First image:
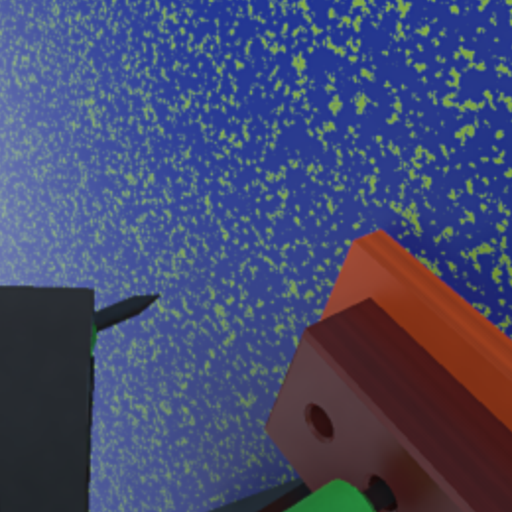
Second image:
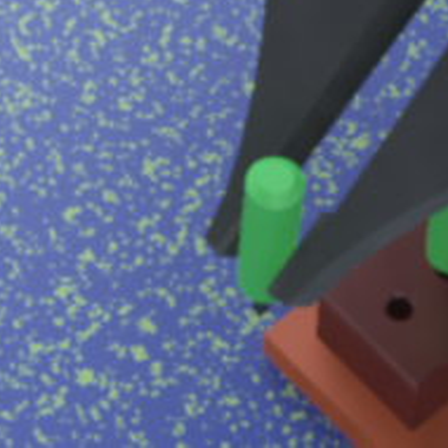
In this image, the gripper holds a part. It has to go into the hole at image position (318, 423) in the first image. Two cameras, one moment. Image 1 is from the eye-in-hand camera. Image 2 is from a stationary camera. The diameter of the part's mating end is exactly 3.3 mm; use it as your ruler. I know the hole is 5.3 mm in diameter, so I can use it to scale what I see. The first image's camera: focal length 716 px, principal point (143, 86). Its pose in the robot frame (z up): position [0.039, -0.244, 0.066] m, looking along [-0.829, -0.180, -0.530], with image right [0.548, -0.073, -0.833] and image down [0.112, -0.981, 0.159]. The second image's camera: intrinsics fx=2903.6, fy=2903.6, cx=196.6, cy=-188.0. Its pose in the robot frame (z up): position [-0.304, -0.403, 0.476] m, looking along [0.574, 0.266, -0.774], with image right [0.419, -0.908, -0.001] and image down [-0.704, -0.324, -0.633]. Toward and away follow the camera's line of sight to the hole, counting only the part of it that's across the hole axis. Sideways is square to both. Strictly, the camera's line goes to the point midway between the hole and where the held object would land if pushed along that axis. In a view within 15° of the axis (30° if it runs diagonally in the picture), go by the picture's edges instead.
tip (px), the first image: (159, 295)
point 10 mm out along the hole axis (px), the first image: (274, 449)
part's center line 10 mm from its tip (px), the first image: (109, 316)
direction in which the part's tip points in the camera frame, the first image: [0.85, -0.21, 0.49]
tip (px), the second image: (259, 317)
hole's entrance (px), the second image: (399, 307)
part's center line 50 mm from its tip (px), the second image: (275, 186)
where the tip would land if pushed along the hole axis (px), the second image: (258, 358)
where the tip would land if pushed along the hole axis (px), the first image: (229, 268)
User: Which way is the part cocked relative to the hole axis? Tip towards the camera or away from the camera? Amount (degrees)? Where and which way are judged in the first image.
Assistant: towards, 4°
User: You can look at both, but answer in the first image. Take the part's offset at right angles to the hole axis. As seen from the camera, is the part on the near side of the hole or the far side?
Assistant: far
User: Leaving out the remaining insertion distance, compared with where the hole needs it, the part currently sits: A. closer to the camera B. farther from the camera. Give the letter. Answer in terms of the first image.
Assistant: B
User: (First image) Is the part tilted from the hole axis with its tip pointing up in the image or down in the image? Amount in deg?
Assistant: up, 1°
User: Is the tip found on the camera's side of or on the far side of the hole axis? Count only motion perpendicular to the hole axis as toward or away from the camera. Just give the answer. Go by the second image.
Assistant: camera's side
